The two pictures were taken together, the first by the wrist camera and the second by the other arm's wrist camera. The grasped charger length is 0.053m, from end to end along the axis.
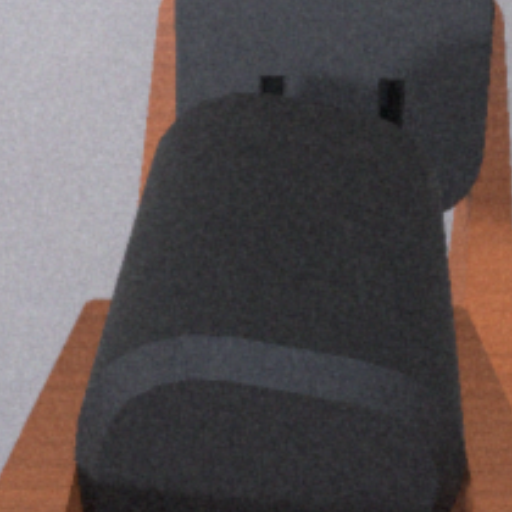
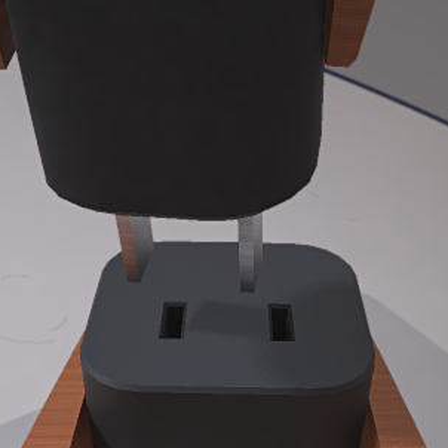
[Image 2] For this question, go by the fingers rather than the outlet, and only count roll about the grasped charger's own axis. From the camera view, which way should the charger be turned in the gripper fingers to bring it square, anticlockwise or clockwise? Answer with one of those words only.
anticlockwise
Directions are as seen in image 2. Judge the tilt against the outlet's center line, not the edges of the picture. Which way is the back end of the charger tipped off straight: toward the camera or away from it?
The back end is tipped toward the camera.
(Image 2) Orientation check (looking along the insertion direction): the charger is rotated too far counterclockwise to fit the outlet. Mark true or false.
False
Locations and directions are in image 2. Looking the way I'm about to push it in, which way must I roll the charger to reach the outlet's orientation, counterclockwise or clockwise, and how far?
Counterclockwise, 9.7°.
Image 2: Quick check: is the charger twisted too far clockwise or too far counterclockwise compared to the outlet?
clockwise
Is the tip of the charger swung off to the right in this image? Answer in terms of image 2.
Yes.
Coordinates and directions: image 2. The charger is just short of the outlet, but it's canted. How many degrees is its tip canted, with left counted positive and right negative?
-3.2°
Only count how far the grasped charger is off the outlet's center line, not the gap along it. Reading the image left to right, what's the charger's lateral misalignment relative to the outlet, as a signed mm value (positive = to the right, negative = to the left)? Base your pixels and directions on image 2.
-3.6 mm
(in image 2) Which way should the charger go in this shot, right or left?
It should go right.
